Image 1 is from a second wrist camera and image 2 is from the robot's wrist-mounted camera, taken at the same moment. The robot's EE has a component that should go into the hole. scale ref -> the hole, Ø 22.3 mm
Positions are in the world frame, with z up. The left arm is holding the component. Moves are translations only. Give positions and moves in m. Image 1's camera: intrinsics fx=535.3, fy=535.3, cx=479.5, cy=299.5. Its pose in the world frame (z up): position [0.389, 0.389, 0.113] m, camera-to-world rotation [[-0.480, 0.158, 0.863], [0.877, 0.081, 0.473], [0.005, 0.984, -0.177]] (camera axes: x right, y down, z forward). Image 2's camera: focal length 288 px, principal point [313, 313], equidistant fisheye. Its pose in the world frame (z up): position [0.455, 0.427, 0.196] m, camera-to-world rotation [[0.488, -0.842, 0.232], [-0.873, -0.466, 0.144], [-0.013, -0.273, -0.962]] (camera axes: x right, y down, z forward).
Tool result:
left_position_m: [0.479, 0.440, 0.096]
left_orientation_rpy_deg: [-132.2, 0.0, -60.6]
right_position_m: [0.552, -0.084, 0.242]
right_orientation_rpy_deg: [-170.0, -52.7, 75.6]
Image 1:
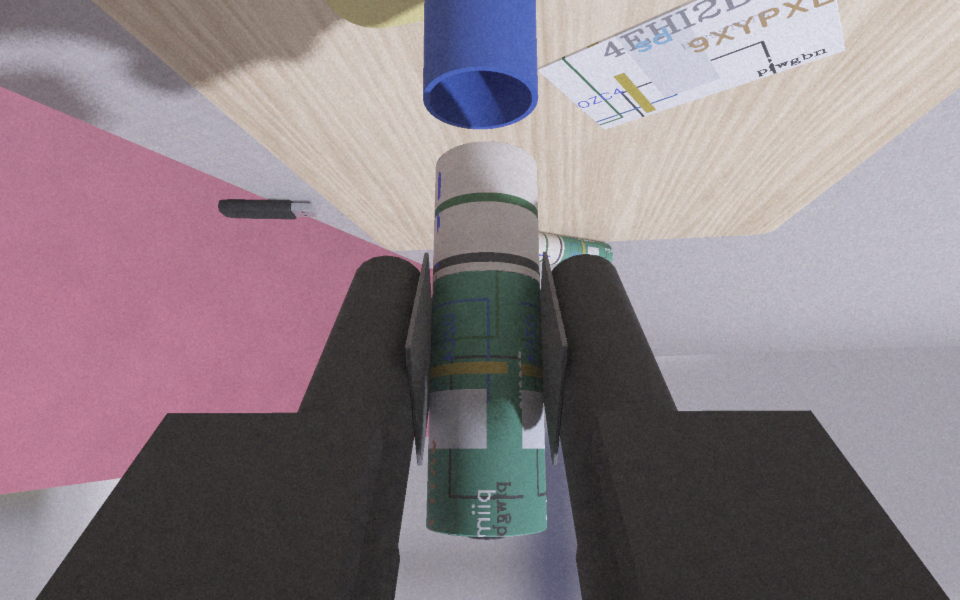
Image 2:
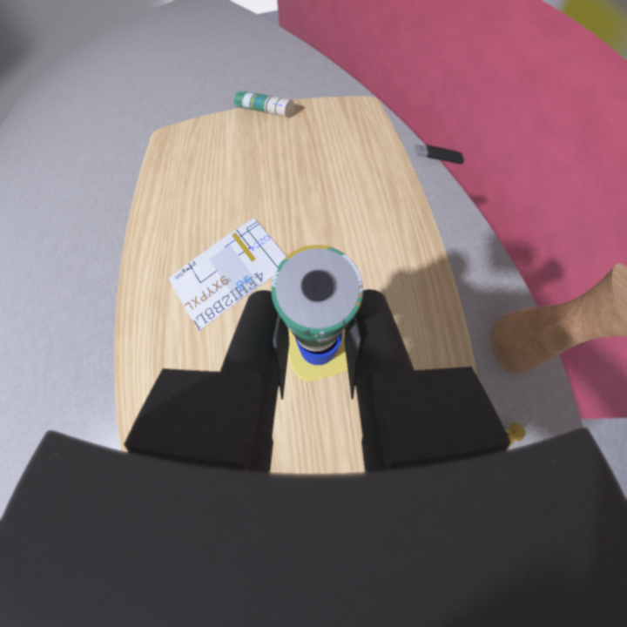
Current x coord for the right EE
0.552
